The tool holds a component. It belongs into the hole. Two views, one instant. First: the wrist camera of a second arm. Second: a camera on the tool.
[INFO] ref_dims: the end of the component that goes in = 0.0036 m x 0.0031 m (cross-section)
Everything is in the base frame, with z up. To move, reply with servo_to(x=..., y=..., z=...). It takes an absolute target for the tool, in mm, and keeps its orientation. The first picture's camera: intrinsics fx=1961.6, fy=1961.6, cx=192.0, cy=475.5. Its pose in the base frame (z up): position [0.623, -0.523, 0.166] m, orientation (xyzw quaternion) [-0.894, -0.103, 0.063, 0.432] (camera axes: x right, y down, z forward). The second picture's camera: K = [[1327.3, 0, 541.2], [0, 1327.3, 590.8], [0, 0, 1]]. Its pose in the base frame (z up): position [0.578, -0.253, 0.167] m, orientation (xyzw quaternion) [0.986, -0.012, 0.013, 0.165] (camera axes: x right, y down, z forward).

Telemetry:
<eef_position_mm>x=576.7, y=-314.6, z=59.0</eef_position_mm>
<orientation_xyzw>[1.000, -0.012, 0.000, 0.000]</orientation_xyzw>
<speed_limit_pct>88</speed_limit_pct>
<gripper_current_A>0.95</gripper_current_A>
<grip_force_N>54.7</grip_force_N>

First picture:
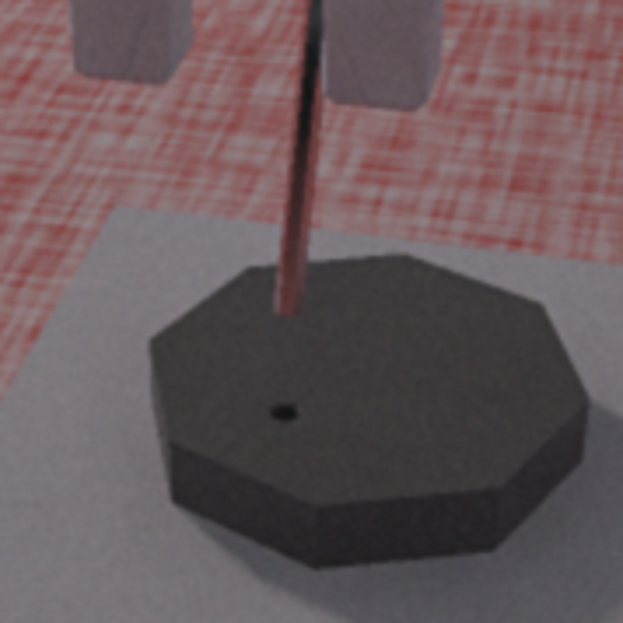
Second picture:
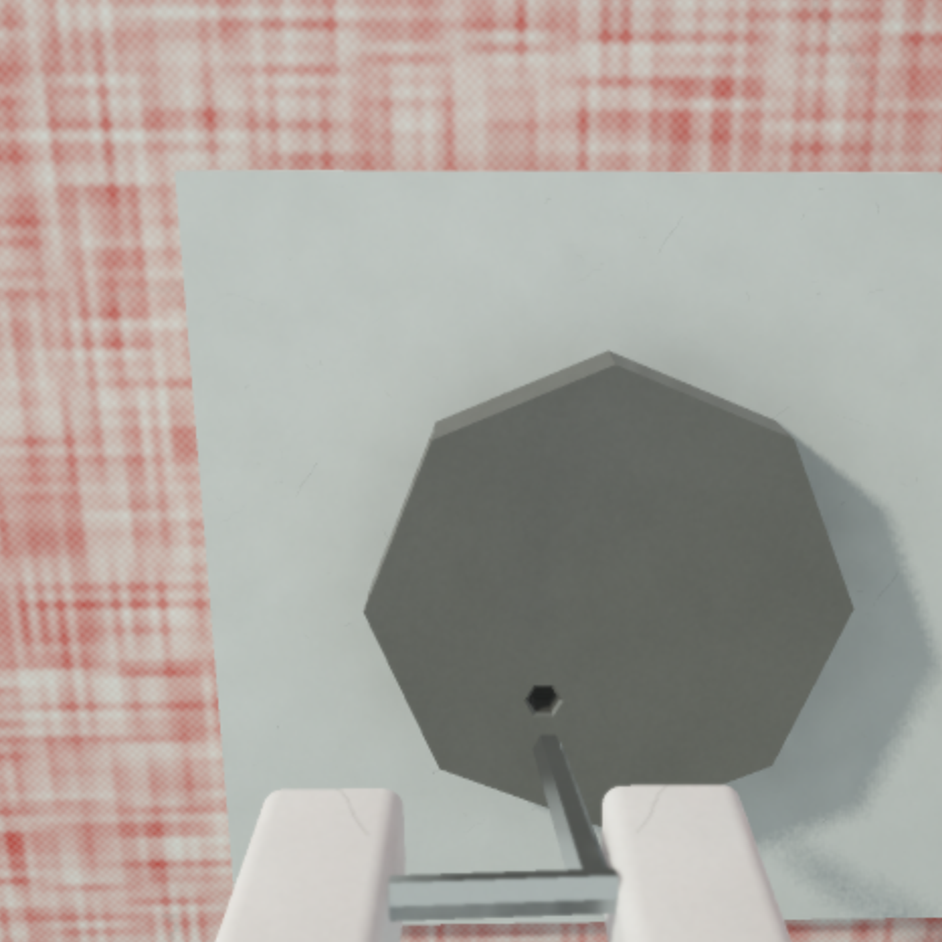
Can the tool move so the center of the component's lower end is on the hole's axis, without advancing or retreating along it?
servo_to(x=576.6, y=-315.3, z=59.0)
